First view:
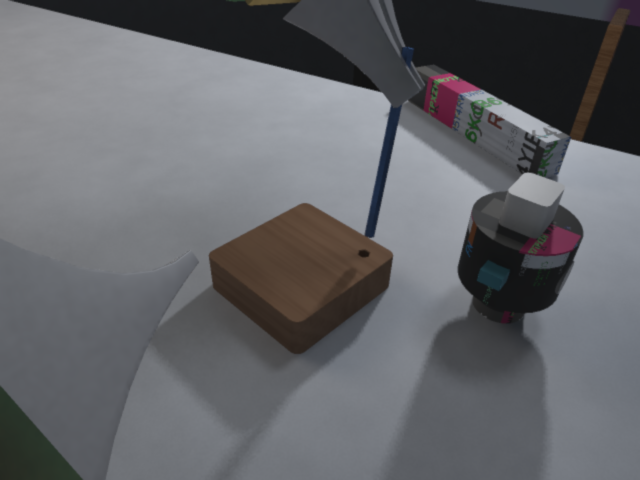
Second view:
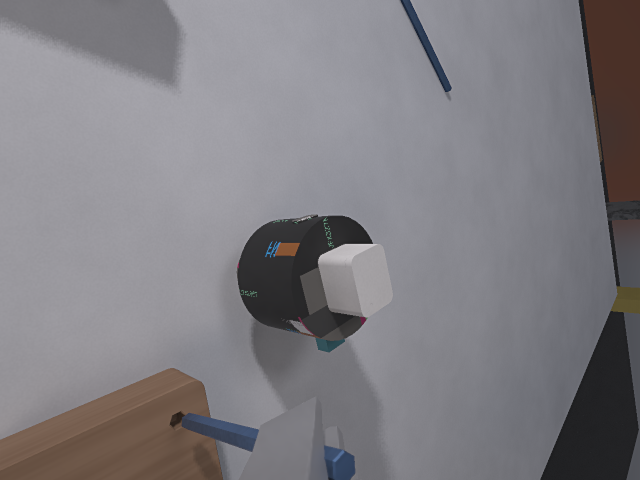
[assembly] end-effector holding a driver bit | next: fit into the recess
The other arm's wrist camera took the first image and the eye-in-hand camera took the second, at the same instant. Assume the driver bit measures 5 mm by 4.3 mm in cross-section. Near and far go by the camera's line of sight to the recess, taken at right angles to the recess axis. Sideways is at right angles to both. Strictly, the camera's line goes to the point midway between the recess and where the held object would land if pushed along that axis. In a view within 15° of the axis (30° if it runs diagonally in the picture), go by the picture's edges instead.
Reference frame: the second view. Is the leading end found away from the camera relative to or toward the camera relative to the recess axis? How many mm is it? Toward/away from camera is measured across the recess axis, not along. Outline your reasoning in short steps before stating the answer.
The second view: leading end at (188, 421), recess at (178, 420)
The first view: leading end at (369, 236), recess at (363, 253)
Let g be the gap along the axis, d the offset away from the second view's camera, and s the offset downward in the second view
s ≈ -1.5 mm
In the second view it looks 2.6 mm out along the axis: 0.53 g + 0.85 d + 0.01 s = 2.6
In the first view it looks 8.1 mm out along the axis: 0.78 g - 0.63 d + 0.03 s = 8.1
Solving: g = 8.6 mm, d = -2.3 mm
So: toward, 2.3 mm
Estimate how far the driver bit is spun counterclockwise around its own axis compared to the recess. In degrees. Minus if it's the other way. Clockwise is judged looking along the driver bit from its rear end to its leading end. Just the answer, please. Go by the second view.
+11
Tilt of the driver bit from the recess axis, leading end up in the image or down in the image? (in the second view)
down
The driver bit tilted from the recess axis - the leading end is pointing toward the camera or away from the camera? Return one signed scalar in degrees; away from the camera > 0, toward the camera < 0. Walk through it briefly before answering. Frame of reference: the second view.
If it were straight, the driver bit would be seen about 33° from end-on
It's seen about 18° from end-on
Its rear end leans 33 - 18 = 15° toward the camera, so its leading end points away from the camera
So: +15
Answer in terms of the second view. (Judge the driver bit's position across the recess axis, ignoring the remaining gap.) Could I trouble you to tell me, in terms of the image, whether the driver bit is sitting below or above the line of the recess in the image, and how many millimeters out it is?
Above, 1.5 mm
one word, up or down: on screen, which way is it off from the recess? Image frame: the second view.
up
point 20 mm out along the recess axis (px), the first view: (367, 218)
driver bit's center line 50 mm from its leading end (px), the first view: (391, 127)
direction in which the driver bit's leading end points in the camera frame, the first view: [-0.16, 0.91, 0.39]
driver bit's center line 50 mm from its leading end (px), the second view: (257, 441)
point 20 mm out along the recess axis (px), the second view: (208, 441)
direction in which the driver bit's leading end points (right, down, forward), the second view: [-0.55, 0.26, 0.79]
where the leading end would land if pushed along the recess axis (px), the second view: (176, 413)
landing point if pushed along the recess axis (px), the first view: (367, 250)
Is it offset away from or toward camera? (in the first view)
Away
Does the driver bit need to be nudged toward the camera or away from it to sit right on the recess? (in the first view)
Toward it
